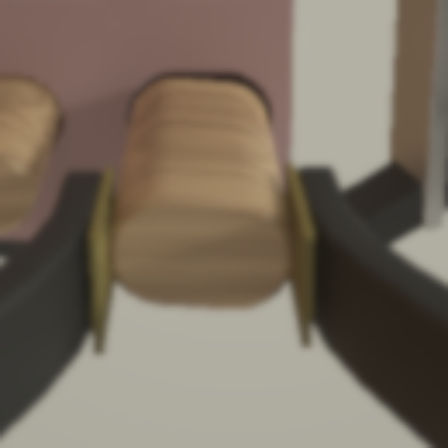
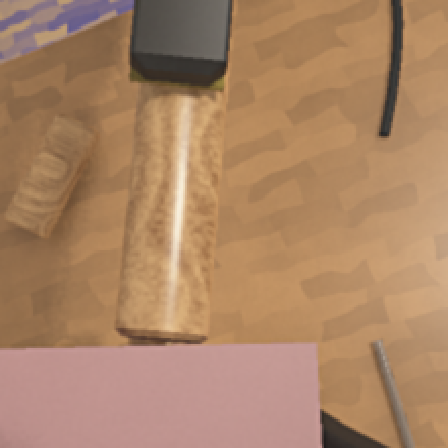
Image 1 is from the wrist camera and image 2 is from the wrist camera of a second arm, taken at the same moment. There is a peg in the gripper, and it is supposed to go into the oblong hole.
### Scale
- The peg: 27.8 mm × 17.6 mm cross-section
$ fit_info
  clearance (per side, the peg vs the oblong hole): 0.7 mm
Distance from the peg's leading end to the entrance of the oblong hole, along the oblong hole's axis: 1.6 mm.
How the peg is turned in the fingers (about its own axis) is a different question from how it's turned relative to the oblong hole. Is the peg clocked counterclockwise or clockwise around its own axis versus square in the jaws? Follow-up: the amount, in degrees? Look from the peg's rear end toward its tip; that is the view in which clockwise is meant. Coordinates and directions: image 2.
Clockwise, 6°

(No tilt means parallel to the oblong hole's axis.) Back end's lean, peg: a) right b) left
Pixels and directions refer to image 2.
a

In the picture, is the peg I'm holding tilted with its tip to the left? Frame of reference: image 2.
Yes

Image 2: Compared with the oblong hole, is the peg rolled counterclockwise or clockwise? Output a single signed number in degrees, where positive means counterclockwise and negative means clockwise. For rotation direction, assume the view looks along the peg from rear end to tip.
-6
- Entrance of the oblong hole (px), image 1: (199, 116)
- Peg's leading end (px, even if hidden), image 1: (199, 120)
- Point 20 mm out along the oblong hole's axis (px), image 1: (199, 158)
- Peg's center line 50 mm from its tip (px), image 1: (200, 213)
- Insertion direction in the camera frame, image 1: [-0.04, -0.32, 0.95]
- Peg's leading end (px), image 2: (162, 339)
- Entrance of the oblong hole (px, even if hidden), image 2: (163, 348)
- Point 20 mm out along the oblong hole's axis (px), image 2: (161, 249)
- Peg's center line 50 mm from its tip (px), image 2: (183, 101)
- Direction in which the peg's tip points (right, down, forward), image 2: [-0.08, 0.99, -0.12]
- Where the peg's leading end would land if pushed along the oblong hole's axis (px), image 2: (162, 348)
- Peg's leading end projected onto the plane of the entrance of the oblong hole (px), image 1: (199, 117)
